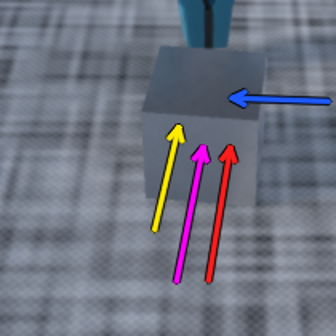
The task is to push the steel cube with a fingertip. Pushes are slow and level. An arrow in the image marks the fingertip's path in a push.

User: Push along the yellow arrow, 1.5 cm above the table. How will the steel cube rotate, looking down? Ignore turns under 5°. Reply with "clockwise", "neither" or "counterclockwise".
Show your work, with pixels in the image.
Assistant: The push goes from (154, 229) to (178, 127).
In the image, it goes mostly up.
The center of mass is at (207, 124). Projected to the push's height, it's at (207, 130).
The push's line passes left of the center of mass.
Pushing up, left of the center of mass, turns it clockwise.
Answer: clockwise
